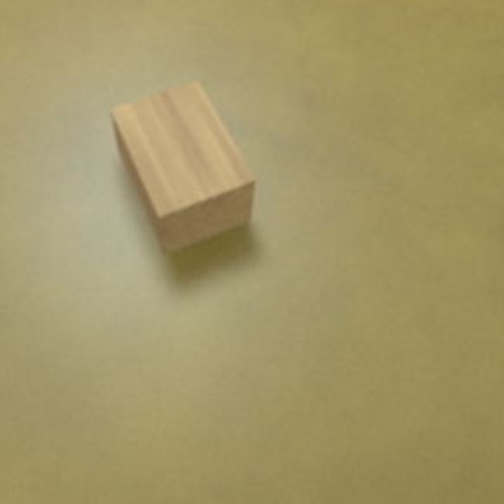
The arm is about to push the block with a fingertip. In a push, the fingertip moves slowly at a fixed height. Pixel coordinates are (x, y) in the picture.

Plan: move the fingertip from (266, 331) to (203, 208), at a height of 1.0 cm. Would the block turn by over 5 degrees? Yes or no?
No
